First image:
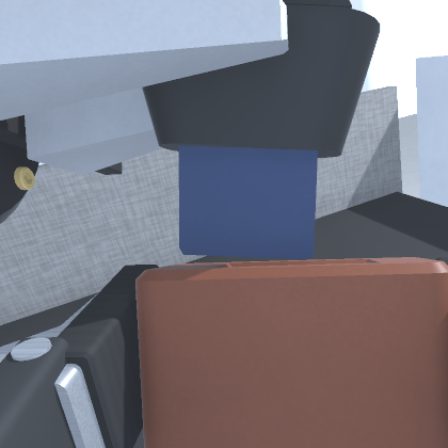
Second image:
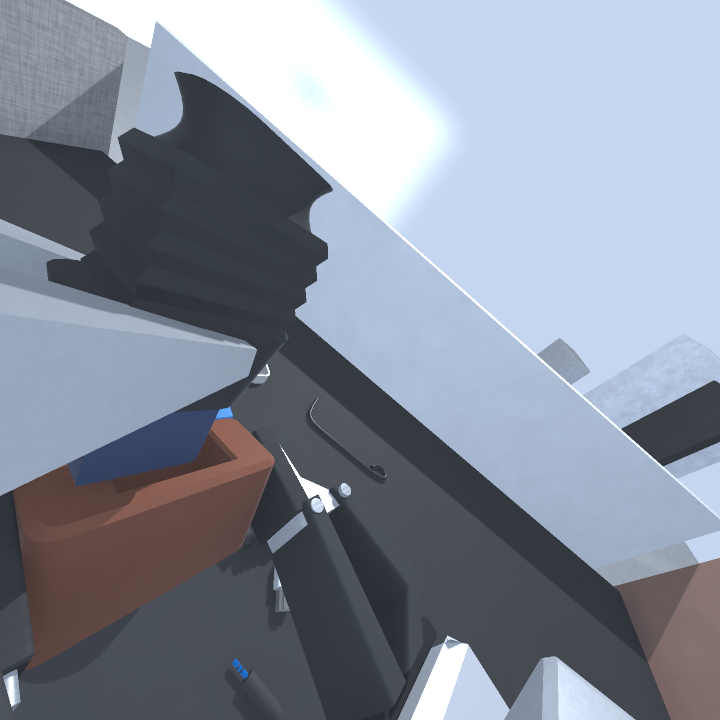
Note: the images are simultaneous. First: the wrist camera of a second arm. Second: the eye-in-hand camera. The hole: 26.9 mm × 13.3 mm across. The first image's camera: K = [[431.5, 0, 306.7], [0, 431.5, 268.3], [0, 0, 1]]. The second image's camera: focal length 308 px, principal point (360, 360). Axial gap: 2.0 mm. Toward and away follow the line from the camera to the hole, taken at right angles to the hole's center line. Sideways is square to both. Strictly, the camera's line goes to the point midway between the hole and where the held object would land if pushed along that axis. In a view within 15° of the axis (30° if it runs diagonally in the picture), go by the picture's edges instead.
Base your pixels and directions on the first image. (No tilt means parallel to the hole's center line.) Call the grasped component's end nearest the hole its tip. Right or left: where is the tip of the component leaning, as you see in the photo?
left
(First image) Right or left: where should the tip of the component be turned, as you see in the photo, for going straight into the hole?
right
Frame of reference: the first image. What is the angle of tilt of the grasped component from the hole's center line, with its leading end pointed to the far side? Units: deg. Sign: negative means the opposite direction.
6
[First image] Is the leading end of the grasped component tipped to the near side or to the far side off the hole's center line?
Far side
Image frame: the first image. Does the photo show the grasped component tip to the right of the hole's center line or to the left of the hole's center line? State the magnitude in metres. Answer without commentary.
Left, 0.0088 m
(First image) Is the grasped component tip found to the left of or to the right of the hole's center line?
Left
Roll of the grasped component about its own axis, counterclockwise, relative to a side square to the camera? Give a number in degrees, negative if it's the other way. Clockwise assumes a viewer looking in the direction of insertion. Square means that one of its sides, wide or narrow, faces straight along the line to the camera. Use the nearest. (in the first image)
-8
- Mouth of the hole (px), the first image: (297, 262)
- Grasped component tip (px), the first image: (250, 253)
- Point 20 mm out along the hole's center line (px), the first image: (294, 155)
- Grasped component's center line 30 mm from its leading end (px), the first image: (253, 86)
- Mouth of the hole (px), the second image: (172, 455)
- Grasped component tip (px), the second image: (134, 457)
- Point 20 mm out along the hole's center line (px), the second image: (192, 386)
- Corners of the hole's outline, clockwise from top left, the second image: (98, 452), (209, 431), (233, 457), (119, 489)
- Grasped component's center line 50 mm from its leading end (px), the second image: (217, 258)
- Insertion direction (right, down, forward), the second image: [-0.38, 0.90, 0.23]
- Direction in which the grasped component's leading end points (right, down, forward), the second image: [-0.48, 0.85, 0.22]
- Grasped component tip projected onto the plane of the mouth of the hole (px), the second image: (132, 464)
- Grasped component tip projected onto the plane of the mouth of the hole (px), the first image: (250, 264)
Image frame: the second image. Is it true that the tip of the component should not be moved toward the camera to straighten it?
No
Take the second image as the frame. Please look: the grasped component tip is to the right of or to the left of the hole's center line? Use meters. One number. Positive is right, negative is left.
-0.0076
